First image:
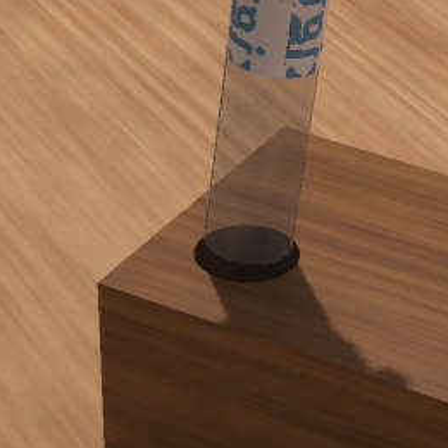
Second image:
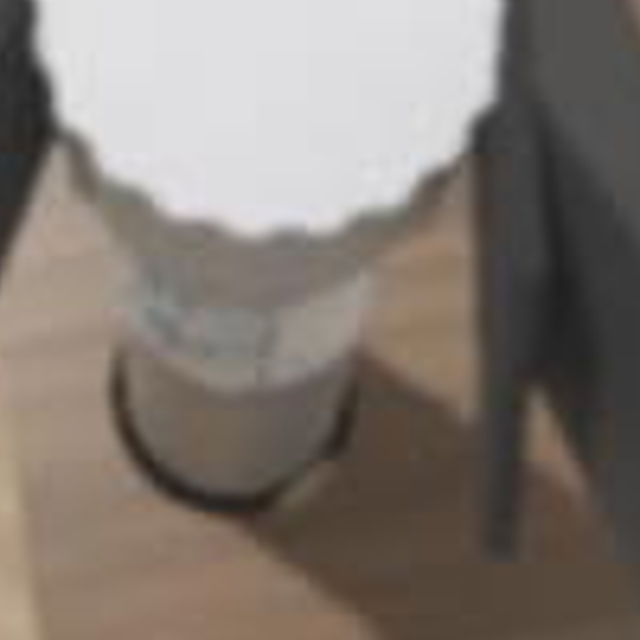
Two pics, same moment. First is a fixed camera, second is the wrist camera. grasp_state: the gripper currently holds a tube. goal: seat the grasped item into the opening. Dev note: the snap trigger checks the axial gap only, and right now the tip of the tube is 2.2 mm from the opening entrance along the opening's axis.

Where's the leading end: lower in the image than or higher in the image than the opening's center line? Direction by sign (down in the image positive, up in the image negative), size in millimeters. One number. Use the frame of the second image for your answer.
0

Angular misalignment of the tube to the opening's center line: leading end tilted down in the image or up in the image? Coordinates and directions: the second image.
down

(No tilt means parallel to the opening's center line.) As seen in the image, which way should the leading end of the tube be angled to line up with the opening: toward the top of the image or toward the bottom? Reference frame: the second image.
top

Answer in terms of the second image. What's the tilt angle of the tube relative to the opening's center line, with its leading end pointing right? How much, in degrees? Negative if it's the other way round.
-3

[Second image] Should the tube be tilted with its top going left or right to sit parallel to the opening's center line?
left
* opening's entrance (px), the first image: (247, 253)
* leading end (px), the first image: (247, 244)
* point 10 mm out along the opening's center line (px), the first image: (247, 210)
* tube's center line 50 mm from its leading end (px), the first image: (279, 12)
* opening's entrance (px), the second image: (233, 385)
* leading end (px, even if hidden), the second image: (234, 383)
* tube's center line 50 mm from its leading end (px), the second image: (250, 209)
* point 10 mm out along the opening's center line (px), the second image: (228, 371)
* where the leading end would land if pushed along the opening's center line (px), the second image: (235, 387)
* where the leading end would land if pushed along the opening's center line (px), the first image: (247, 253)

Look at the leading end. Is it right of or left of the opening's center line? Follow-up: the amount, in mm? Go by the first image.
0 mm

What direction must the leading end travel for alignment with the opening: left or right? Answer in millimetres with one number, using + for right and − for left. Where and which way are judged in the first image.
0
